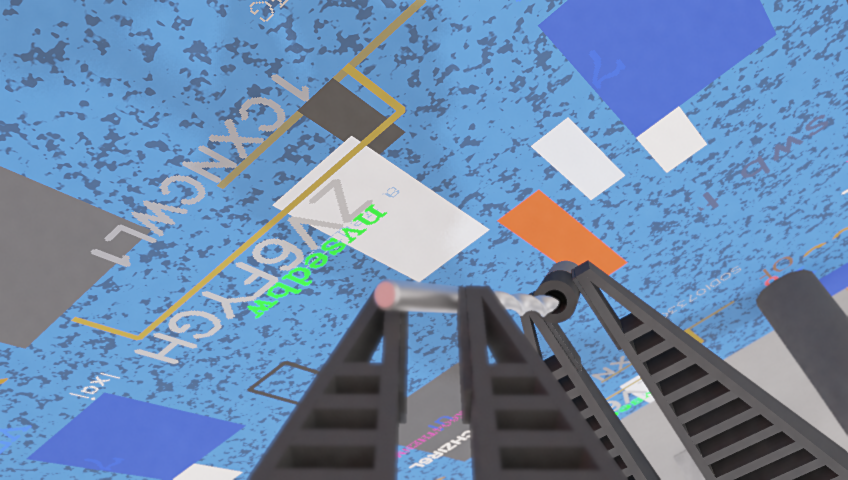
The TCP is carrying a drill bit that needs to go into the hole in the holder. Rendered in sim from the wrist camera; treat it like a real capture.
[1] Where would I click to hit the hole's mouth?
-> (554, 301)
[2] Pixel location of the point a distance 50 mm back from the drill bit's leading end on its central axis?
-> (435, 298)
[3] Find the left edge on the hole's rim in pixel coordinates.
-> (542, 301)
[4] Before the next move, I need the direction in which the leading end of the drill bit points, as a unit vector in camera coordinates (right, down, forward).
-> [0.53, 0.11, 0.84]
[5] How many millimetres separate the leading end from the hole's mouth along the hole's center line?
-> Unclear when looking along the axis: probably 8 to 28 mm. A side view would help.
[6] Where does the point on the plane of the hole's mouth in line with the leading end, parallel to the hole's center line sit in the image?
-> (555, 296)
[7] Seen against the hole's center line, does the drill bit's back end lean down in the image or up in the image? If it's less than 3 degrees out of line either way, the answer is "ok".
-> Up
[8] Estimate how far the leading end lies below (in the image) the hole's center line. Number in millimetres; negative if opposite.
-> -1
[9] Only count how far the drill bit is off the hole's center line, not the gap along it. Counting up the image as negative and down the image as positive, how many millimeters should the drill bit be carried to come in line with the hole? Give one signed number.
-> +1 mm
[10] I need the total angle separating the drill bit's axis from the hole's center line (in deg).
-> 21 degrees
